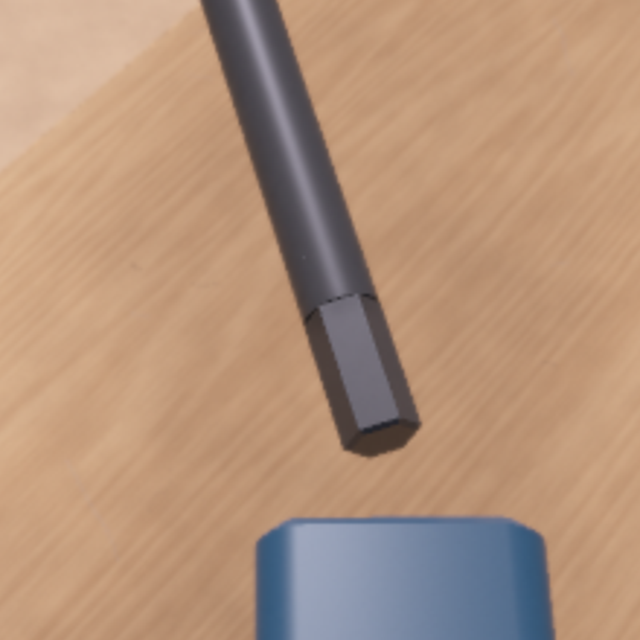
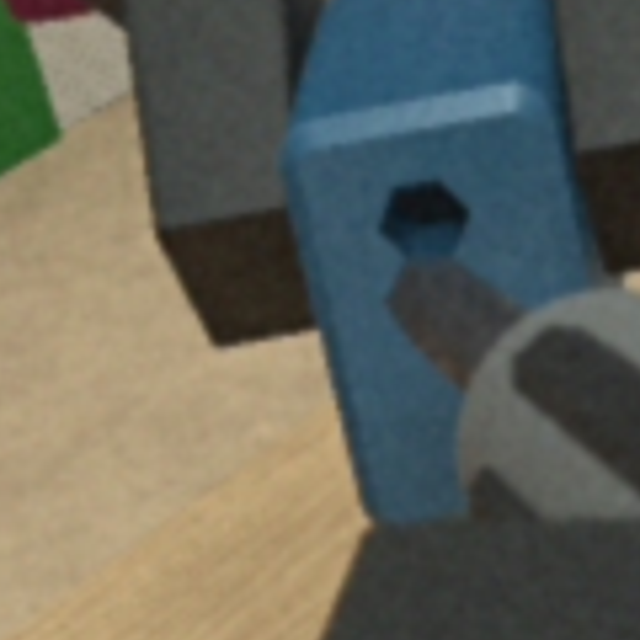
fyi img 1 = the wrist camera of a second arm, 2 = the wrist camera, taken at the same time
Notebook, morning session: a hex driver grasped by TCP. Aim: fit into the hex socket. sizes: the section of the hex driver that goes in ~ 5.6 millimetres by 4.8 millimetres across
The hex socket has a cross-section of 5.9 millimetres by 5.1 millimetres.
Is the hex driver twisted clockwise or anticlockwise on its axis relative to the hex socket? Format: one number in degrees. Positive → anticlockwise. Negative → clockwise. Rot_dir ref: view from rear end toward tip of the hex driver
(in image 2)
-10
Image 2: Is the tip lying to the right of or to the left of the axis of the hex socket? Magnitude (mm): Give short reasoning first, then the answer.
Tip at (428, 297), hex socket at (424, 220)
Gap along the axis ≈ 10.7 mm
Pushed straight in, it lands at (437, 235)
Its miss has a component of 15.5 px to the right
Scale that way ≈ 15.9 px/mm
Offset = 15.5 / 15.9 = 1.0 mm
=> Right, 1.0 mm
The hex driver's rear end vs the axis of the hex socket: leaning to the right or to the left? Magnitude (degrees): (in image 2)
Right, 11 degrees
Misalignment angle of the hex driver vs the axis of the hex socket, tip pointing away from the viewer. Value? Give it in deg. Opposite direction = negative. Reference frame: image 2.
15
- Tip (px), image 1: (383, 441)
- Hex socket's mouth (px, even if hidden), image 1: (401, 569)
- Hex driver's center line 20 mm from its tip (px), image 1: (303, 196)
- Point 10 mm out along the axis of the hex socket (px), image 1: (394, 440)
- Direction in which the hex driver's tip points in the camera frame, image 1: [0.26, 0.88, -0.39]
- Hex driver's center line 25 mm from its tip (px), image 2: (508, 361)
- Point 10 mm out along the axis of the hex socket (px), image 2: (415, 277)
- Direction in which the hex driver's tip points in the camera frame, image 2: [-0.25, -0.07, 0.97]
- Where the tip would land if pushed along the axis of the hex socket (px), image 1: (390, 578)
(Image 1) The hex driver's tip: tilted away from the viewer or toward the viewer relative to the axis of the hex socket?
Away
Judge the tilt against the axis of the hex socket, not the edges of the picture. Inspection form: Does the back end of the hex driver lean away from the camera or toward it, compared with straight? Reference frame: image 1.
The back end leans 12° toward the camera.
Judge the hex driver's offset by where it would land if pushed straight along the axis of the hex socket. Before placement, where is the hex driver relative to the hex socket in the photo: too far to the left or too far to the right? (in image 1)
It's too far to the left.
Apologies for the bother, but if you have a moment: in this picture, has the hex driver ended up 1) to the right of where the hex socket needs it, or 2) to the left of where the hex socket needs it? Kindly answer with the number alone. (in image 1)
2
